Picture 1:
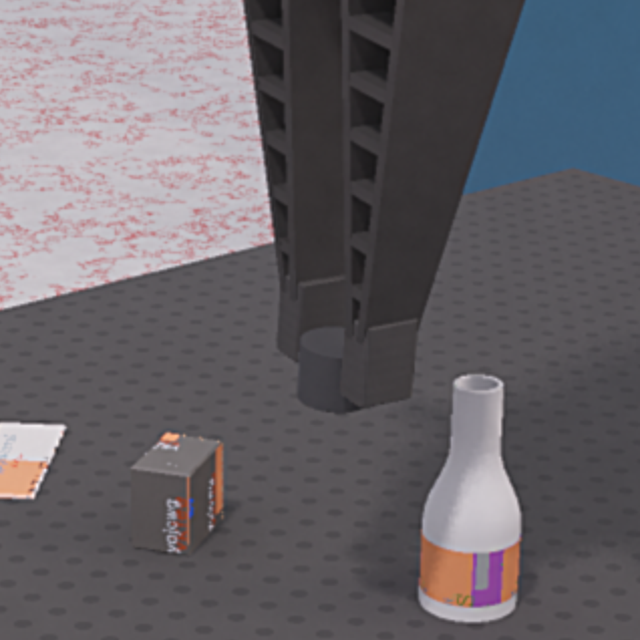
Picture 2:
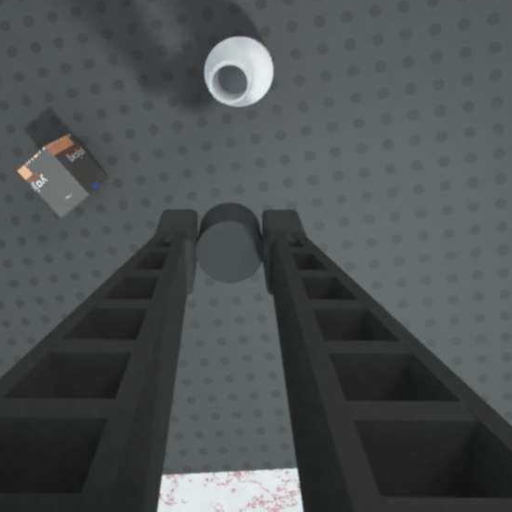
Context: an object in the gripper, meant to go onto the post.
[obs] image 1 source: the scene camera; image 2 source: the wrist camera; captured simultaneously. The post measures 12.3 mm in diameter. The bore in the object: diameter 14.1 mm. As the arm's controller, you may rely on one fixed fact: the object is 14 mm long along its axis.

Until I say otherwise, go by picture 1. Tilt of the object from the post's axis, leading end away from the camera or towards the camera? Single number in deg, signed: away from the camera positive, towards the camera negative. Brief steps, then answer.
If it were straight, the object would be seen about 69° from end-on
It's seen about 65° from end-on
Its rear end leans 69 - 65 = 4° towards the camera, so its leading end points away from the camera
=> 4
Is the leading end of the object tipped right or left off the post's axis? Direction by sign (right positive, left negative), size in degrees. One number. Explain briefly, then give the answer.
Leading end at [334, 397]
10 mm back along its center line: [337, 358]
If it were straight, that would be at [335, 357]
The difference has a component of 2.2 px right
At about 4.26 px/mm, that's 2.2 / 4.26 = 0.5 mm
Its rear end leans asin(0.5 / 10) = 3° that way, so its leading end points left
=> -3
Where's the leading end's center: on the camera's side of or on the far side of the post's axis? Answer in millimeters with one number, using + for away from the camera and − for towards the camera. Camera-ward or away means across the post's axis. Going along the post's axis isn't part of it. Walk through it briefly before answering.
Leading end at [334, 397], post at [478, 383]
Gap along the axis ≈ 4.6 mm
Pushed straight on, it lands at [334, 415]
Its miss has a component of 37.3 px towards the camera
Scale that way ≈ 1.47 px/mm
Offset = 37.3 / 1.47 = 25.4 mm
=> -25.4
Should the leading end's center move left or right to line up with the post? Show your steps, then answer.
Leading end at [334, 397], post at [478, 383]
Gap along the axis ≈ 4.6 mm
Pushed straight on, it lands at [334, 415]
Its miss has a component of 143.2 px left
Scale that way ≈ 4.13 px/mm
Offset = 143.2 / 4.13 = 34.7 mm
=> Right
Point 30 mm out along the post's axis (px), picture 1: [484, 267]
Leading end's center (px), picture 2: [229, 230]
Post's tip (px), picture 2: [229, 82]
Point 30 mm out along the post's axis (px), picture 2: [218, 97]
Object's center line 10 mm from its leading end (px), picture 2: [229, 245]
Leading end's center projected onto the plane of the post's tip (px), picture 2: [231, 224]
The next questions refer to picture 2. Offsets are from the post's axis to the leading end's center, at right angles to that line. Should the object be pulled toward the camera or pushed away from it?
pulled
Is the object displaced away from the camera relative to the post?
Yes
